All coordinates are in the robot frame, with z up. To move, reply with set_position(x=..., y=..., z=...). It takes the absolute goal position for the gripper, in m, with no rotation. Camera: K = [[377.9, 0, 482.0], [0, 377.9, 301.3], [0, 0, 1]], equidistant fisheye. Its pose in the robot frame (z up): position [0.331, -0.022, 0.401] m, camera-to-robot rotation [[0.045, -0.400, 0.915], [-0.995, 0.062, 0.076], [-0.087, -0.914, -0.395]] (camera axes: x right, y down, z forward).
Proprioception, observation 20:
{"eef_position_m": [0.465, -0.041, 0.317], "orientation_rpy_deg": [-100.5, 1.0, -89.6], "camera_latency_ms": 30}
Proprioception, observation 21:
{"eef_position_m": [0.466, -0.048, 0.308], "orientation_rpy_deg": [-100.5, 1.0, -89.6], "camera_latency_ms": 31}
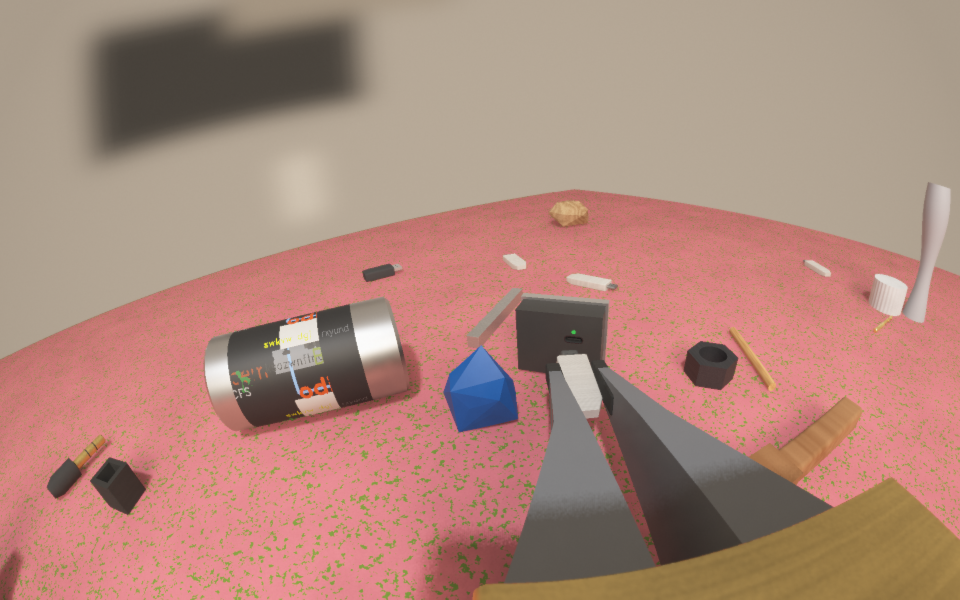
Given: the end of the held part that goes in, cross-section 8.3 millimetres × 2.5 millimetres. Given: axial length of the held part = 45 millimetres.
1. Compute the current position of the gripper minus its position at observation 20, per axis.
[0.001, -0.007, -0.009]
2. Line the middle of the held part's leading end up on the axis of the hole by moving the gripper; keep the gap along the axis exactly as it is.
set_position(x=0.466, y=-0.048, z=0.308)
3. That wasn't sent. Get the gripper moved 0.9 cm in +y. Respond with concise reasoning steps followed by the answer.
Now at [0.466, -0.048, 0.308]
Move by [0.000, 0.009, 0.000]
x: 0.466 + 0.000 = 0.466
y: -0.048 + 0.009 = -0.039
z: 0.308 + 0.000 = 0.308
Final answer: set_position(x=0.466, y=-0.039, z=0.308)
